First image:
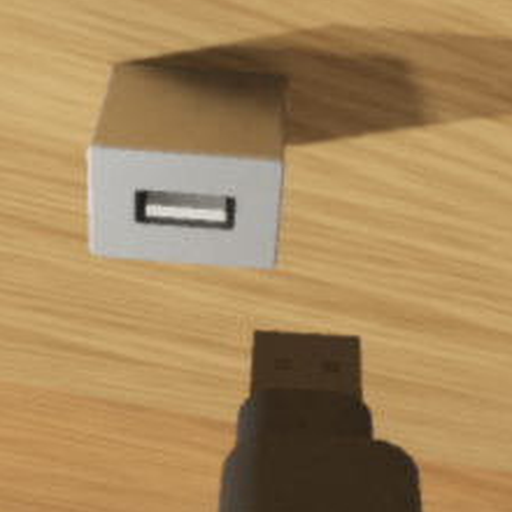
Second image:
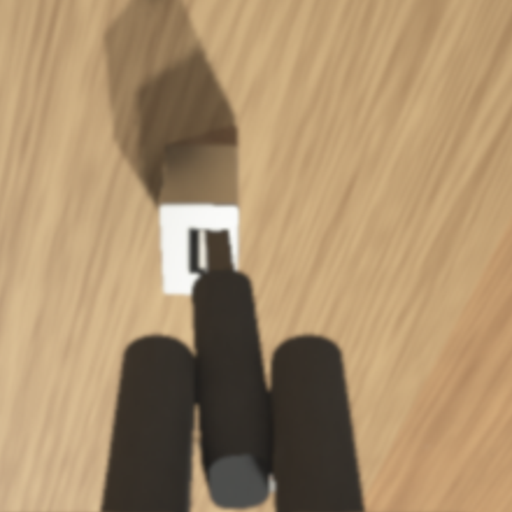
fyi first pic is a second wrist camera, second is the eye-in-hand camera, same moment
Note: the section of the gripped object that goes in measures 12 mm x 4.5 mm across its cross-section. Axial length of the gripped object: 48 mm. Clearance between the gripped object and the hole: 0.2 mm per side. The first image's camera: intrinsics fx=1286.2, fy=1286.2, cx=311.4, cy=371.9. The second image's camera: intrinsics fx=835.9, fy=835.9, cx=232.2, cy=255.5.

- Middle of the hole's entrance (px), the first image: (184, 210)
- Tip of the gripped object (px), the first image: (305, 346)
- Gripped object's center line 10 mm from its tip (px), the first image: (304, 408)
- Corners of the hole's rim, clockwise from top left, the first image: (134, 188), (236, 196), (234, 230), (134, 223)
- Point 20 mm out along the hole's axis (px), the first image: (170, 304)
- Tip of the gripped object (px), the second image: (217, 255)
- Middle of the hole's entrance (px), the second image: (199, 251)
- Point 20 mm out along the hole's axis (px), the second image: (195, 317)
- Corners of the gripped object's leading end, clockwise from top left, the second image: (203, 228), (230, 227), (230, 281), (205, 282)
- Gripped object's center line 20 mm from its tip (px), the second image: (225, 334)
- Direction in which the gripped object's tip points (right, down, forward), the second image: [-0.08, -0.61, 0.79]
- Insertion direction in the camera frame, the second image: [0.00, -0.62, 0.79]
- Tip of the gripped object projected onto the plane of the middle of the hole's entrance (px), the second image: (218, 190)
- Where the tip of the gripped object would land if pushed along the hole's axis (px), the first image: (306, 246)
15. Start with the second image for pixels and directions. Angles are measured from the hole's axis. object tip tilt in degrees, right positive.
-4
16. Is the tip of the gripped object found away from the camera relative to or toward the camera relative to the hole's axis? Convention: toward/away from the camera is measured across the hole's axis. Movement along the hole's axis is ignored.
Toward
